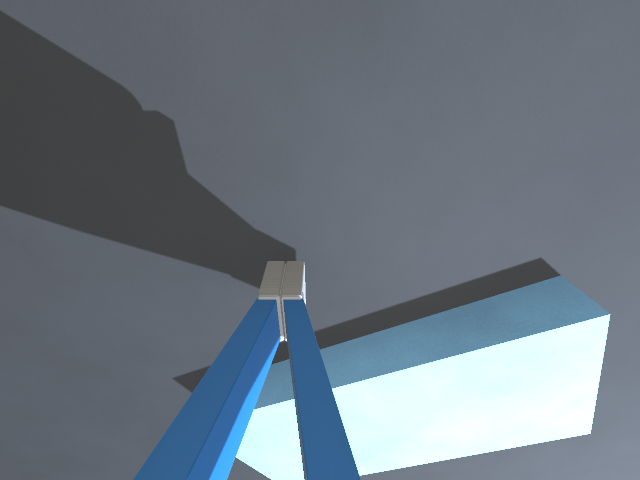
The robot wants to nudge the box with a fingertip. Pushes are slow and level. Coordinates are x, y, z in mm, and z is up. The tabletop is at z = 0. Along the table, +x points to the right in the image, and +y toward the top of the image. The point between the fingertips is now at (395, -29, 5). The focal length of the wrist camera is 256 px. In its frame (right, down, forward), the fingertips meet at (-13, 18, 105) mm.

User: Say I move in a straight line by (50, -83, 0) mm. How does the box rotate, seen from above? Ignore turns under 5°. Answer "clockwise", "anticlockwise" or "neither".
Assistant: neither

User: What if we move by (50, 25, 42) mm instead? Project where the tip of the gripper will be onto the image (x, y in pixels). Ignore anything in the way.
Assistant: (484, 320)
